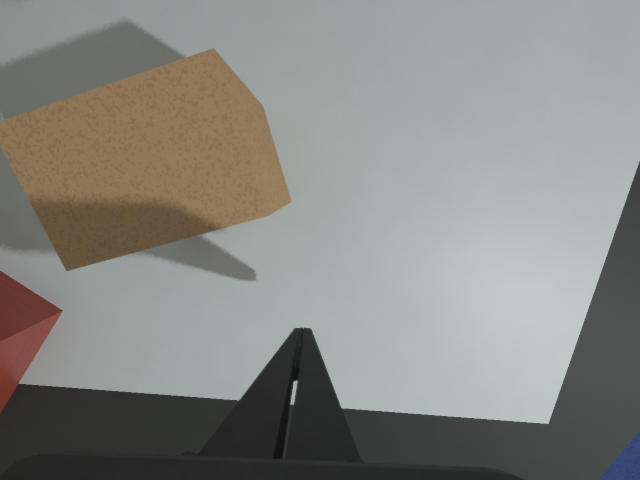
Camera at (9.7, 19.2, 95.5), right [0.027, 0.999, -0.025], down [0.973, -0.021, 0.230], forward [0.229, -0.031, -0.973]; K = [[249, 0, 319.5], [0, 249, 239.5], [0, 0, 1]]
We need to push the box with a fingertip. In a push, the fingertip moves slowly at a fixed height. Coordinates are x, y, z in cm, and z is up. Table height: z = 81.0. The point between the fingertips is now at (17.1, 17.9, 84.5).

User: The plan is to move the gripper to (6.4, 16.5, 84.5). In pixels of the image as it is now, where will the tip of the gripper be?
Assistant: (256, 98)

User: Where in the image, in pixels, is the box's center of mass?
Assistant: (182, 174)

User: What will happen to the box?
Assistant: It slides, and turns counterclockwise by about 45° (seen from above).
